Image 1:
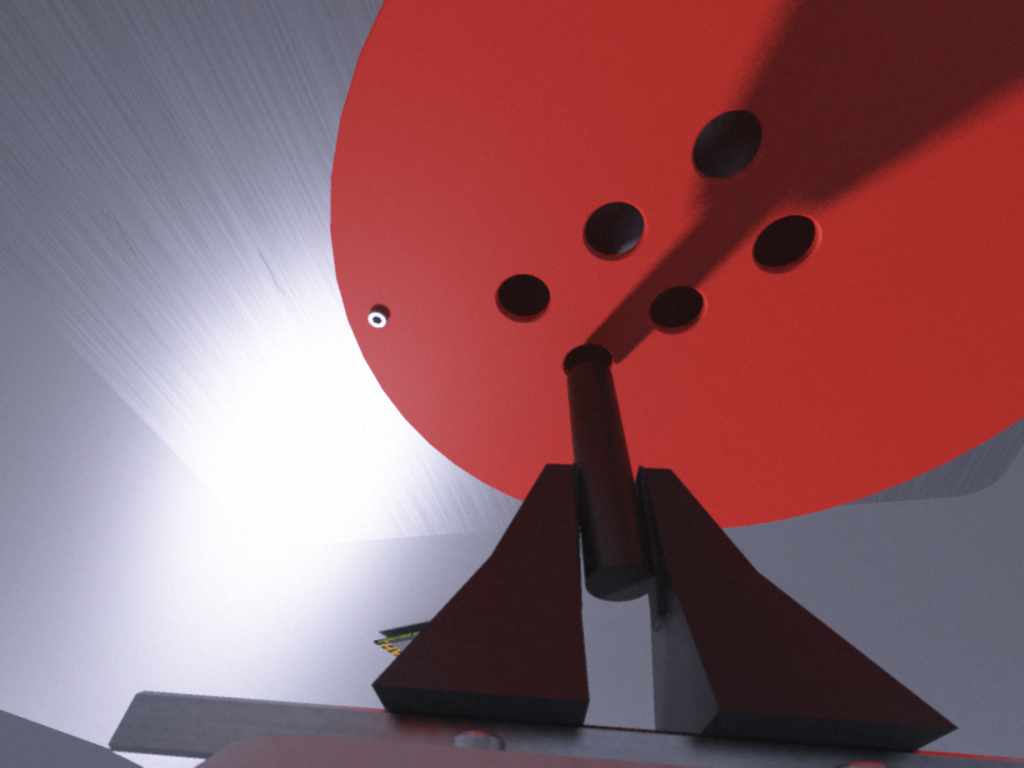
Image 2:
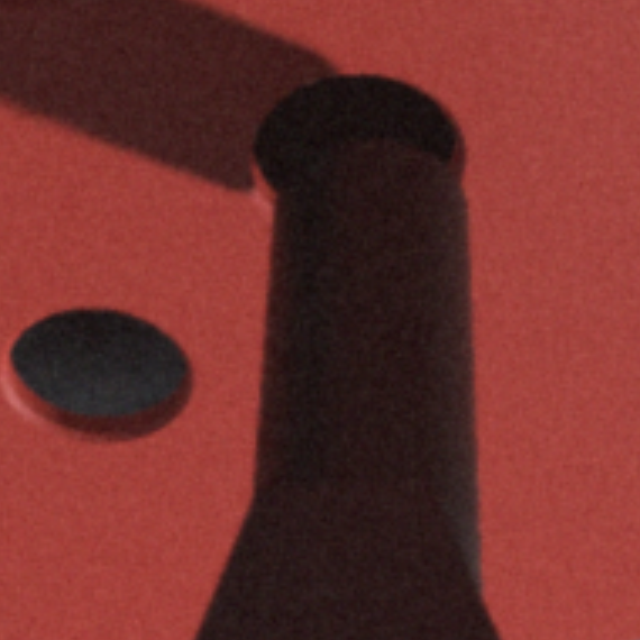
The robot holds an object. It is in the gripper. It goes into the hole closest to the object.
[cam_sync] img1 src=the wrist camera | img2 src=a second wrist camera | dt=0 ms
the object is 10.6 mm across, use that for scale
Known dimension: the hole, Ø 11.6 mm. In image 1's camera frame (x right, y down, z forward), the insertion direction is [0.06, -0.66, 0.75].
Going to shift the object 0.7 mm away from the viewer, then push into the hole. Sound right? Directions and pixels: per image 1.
Not yet. That move goes the wrong way. Tilt the object's rear end 2.2° to the left and 2.1° away from the viewer, pivoting on its leading end. Shift the object 0.7 mm toward the viewer. Then slide it straight in.

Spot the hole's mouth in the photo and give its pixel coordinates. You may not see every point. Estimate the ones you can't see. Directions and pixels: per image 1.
(588, 364)

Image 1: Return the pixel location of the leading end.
(589, 379)

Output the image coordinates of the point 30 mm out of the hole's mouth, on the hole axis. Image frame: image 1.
(596, 462)

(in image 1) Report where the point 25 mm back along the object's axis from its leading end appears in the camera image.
(601, 460)

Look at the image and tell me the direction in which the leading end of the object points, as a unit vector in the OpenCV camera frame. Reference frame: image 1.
[0.03, -0.63, 0.78]

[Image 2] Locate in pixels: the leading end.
(370, 218)

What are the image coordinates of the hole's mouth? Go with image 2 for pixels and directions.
(354, 163)

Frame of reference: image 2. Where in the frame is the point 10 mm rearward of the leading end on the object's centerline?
(368, 346)

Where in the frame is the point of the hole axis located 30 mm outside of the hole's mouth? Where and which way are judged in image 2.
(372, 594)

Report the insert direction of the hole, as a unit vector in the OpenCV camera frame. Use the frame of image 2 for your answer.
[0.02, -0.78, 0.62]

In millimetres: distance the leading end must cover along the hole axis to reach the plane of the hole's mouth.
4.7 mm

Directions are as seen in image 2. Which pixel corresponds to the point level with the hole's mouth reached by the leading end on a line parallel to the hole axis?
(367, 161)

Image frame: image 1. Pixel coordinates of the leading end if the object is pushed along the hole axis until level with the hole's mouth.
(588, 366)

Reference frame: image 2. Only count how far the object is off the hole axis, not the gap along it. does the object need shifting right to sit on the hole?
no

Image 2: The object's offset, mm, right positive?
0.7 mm
